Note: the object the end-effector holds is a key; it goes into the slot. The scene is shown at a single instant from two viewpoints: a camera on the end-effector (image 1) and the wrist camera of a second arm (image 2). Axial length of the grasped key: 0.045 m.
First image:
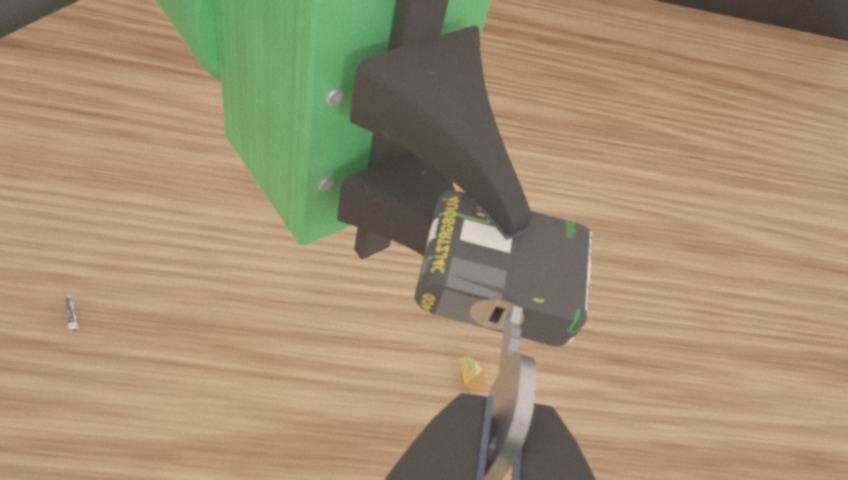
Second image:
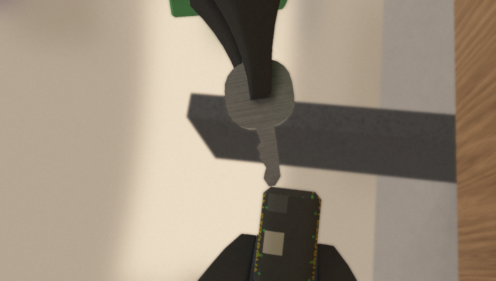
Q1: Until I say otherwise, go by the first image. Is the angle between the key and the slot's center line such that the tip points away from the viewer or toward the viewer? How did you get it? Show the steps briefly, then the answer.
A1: If it were straight, the key would be seen about 57° from end-on
It's seen about 42° from end-on
Its tail end leans 57 - 42 = 15° toward the viewer, so its tip points away from the viewer
Answer: Away
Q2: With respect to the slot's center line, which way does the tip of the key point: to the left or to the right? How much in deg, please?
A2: Left, 1°
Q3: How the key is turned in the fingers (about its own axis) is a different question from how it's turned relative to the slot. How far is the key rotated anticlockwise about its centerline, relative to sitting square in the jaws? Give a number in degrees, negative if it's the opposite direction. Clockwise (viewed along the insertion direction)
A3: -17
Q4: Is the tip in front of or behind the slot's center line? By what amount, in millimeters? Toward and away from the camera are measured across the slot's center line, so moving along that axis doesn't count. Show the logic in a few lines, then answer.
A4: The first image: tip at [514, 305], slot at [496, 314]
The second image: tip at [272, 186], slot at [290, 189]
Let g be the gap along the axis, d the offset away from the first image's camera, and s the offset to the right in the first image
s ≈ 3.9 mm
In the first image it looks -2.8 mm out along the axis: 0.84 g + 0.54 d - 0.01 s = -2.8
In the second image it looks -6.6 mm across the axis (right is positive): 0.98 d - 0.2 s = -6.6
Solving: g = 0.5 mm, d = -5.9 mm
Answer: In front, 5.9 mm
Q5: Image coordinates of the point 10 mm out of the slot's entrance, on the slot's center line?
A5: [490, 351]
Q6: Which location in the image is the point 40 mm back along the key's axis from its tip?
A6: [499, 449]
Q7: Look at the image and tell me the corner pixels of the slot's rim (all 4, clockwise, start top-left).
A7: [495, 305], [505, 308], [497, 323], [487, 321]
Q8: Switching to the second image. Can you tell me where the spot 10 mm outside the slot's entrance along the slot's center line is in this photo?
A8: [293, 160]
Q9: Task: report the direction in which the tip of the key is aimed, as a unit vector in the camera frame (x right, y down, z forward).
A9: [0.13, 0.99, -0.11]
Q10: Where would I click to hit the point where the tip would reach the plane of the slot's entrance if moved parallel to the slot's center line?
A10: [271, 187]
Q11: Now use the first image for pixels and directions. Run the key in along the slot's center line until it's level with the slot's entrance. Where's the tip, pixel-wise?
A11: [515, 304]
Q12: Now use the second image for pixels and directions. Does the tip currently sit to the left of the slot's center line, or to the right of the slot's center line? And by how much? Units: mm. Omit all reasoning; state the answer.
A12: Left, 6.5 mm
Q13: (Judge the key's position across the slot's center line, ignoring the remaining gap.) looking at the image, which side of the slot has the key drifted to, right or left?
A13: left
